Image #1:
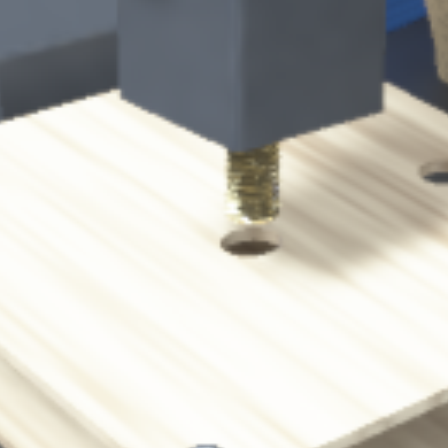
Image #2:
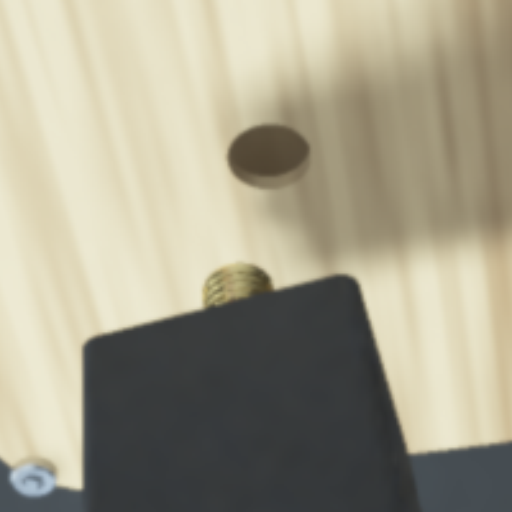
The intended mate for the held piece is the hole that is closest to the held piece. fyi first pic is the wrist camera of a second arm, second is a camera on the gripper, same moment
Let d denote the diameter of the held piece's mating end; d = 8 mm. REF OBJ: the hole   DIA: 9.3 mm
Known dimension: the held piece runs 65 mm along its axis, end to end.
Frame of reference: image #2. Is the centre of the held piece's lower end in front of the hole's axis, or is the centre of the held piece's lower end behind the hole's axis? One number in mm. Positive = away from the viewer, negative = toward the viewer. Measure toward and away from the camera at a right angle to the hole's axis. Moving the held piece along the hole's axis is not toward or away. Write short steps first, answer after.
Image #2: leading end at (237,289), hole at (269,157)
Image #1: leading end at (252,213), hole at (250,242)
Let g be the gap along the axis, d the offset away from image #2's camera, and s the offset to the right in image #2
s ≈ -3.7 mm
In image #2 it looks 14.0 mm out along the axis: 0.63 g + 0.77 d + 0.01 s = 14.0
In image #1 it looks 4.1 mm out along the axis: 0.88 g - 0.44 d + 0.19 s = 4.1
Solving: g = 10.3 mm, d = 9.8 mm
Final answer: 9.8
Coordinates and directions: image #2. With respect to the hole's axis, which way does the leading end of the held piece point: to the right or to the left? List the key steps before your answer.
Leading end at (237,289)
20 mm back along its center line: (253,425)
If it were straight, that would be at (238,432)
The difference has a component of 14.9 px to the right
At about 10.24 px/mm, that's 14.9 / 10.24 = 1.5 mm
Its back end leans asin(1.5 / 20) = 4° that way, so its leading end points to the left
Final answer: Left
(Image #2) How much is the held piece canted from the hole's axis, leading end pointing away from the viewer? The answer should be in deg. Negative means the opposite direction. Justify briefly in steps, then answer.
If it were straight, the held piece would be seen about 44° from end-on
It's seen about 41° from end-on
Its back end leans 44 - 41 = 3° toward the viewer, so its leading end points away from the viewer
Final answer: 3
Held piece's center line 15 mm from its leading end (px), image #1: (252,117)
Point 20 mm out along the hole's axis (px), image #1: (244,123)
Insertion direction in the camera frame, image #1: [-0.05, 0.88, 0.48]
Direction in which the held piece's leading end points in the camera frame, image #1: [-0.08, 0.91, 0.41]
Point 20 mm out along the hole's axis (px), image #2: (273,284)
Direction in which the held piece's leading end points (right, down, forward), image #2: [-0.10, -0.53, 0.84]
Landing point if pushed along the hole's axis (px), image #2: (237,224)
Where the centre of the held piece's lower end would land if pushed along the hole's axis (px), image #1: (256,275)
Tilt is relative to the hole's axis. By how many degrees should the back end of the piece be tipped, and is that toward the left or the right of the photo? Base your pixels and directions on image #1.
3°, toward the left.
